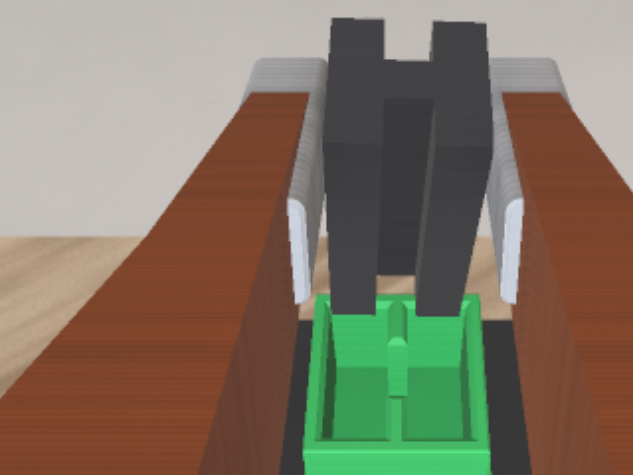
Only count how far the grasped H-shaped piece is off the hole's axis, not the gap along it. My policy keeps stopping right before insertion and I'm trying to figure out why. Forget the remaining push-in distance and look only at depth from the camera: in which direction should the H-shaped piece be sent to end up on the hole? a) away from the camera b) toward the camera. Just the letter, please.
b

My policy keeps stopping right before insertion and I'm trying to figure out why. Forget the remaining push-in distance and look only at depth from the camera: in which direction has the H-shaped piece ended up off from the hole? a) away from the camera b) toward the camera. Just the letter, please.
a

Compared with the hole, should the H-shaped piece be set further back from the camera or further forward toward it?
Further forward

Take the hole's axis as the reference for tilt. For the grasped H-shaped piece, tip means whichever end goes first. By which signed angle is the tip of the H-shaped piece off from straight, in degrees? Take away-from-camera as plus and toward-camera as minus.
+6°

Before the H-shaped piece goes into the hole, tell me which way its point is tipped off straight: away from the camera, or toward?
Away

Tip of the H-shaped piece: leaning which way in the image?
Left
